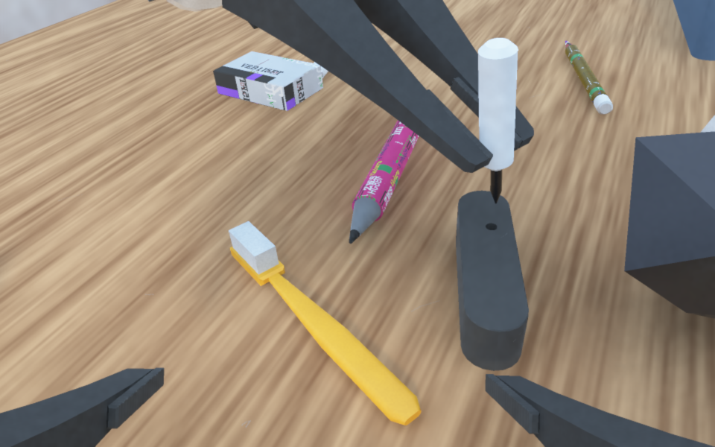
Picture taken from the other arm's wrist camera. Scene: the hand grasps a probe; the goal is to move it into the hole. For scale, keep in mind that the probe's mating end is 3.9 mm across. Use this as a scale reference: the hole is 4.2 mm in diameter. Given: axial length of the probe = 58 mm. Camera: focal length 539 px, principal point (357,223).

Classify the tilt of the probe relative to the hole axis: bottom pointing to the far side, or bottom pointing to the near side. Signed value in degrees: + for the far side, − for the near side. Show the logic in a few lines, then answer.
Bottom at (495,203)
50 mm back along its center line: (497,71)
If it were straight, that would be at (511,64)
The difference has a component of 6.5 px to the near side
At about 1.34 px/mm, that's 6.5 / 1.34 = 4.9 mm
Its rear end leans asin(4.9 / 50) = 6° that way, so its bottom points to the far side
=> 6
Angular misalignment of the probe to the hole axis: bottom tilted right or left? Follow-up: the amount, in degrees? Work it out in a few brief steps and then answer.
Bottom at (495,203)
50 mm back along its center line: (497,71)
If it were straight, that would be at (511,64)
The difference has a component of 13.4 px left
At about 3.56 px/mm, that's 13.4 / 3.56 = 3.8 mm
Its rear end leans asin(3.8 / 50) = 4° that way, so its bottom points right
=> 4° right
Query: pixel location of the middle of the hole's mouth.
(491,226)
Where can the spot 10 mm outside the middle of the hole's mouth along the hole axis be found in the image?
(494,204)
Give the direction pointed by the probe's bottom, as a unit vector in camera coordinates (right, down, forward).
[0.16, 0.73, 0.66]
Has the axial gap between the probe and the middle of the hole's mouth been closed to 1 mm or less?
No
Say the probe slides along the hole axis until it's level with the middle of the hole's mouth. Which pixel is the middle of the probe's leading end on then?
(493,228)
